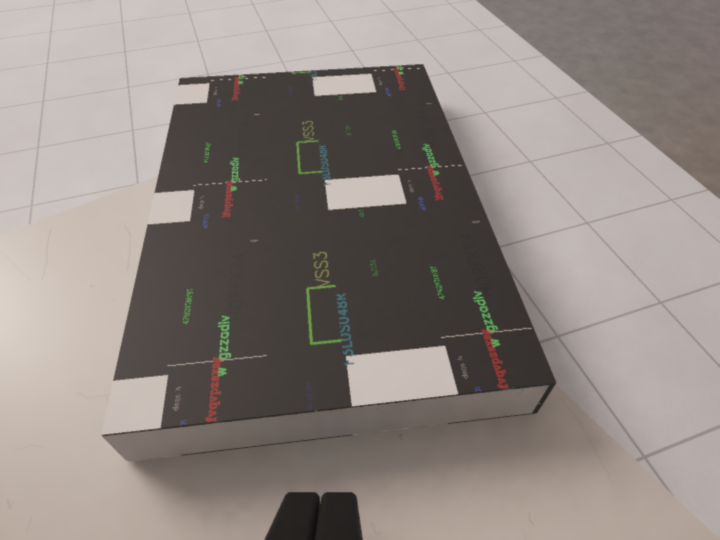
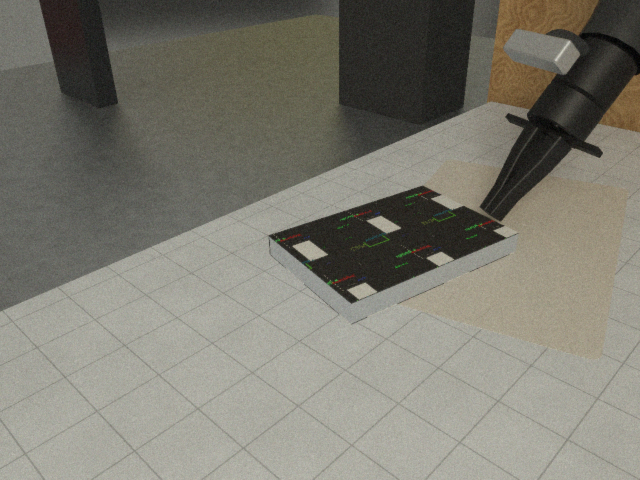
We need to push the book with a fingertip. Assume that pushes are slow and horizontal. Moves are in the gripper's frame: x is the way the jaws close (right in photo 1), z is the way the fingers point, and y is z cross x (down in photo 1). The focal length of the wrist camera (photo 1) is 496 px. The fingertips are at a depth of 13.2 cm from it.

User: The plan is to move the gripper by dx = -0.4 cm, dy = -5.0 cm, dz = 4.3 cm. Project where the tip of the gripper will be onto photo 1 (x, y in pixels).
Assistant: (319, 322)

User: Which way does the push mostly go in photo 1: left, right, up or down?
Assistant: up

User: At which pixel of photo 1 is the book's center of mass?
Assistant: (317, 207)

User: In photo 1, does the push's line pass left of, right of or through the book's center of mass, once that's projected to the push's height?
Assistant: Through it

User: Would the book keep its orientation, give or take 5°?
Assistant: Yes

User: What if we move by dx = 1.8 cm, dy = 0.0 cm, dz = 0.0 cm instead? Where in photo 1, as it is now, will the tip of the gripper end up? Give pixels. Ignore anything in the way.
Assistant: (388, 530)
